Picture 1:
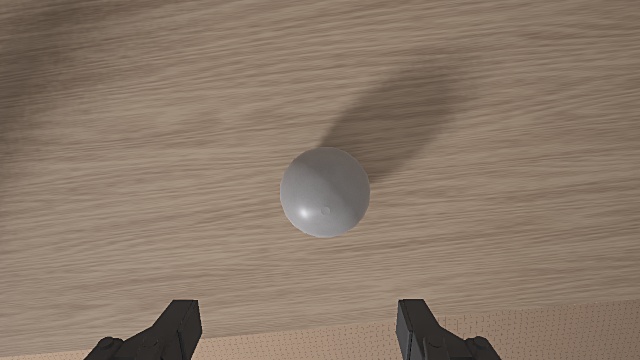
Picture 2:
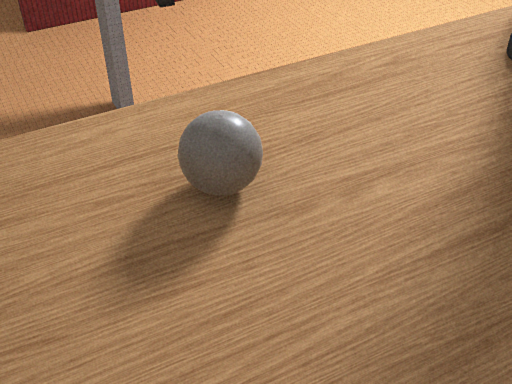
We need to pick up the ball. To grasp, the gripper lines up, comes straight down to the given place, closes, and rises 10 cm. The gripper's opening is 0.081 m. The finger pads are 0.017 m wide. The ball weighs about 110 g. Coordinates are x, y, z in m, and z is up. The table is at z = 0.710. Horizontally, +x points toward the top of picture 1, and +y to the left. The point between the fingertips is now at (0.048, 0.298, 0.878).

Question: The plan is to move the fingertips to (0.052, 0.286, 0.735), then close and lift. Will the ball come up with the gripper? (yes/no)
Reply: yes

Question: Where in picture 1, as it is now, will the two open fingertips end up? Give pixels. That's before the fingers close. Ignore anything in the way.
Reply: (274, 185) and (375, 185)

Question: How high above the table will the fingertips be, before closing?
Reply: 0.025 m

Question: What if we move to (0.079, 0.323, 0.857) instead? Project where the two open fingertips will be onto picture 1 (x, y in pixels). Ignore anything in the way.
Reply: (152, 225) and (335, 224)

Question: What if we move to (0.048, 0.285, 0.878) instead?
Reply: (232, 316) and (428, 315)
